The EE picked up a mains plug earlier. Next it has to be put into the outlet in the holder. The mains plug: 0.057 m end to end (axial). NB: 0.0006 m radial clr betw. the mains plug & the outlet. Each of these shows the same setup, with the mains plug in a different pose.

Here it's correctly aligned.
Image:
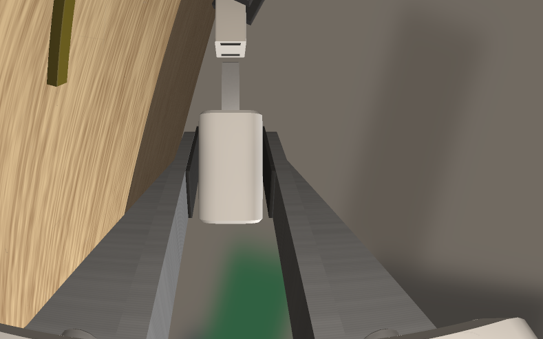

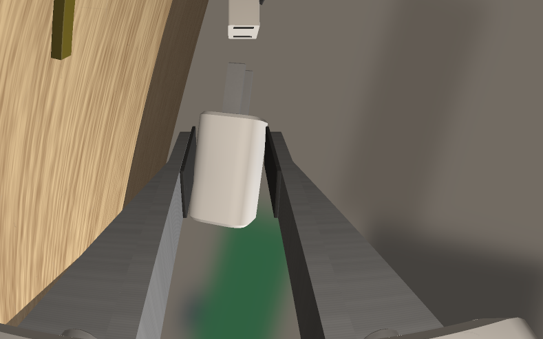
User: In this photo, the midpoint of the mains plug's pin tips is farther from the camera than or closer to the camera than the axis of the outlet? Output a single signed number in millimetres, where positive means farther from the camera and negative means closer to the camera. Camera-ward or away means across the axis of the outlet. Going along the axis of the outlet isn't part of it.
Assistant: -2.0

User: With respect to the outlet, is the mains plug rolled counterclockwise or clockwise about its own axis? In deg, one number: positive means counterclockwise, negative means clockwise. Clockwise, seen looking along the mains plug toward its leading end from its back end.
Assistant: 15.4

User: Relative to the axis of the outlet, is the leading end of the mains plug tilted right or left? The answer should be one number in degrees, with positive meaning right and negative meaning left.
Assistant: 6.9

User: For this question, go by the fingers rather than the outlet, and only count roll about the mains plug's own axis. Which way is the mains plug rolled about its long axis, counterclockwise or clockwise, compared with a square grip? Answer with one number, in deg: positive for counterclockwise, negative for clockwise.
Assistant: 15.4
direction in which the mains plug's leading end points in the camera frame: [0.12, -0.99, -0.03]

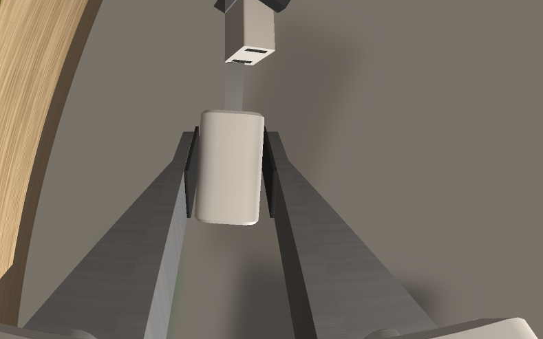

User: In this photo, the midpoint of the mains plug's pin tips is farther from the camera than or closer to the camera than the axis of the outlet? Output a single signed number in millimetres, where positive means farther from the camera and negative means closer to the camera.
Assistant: 11.7

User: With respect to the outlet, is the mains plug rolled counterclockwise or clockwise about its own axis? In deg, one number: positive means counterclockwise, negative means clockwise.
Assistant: 20.3

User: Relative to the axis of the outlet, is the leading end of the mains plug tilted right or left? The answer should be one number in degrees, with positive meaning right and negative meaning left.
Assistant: 3.5

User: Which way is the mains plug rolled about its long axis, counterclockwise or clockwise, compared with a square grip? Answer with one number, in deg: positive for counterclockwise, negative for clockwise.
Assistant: 0.0
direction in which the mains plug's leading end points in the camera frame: [0.06, -1.00, 0.06]
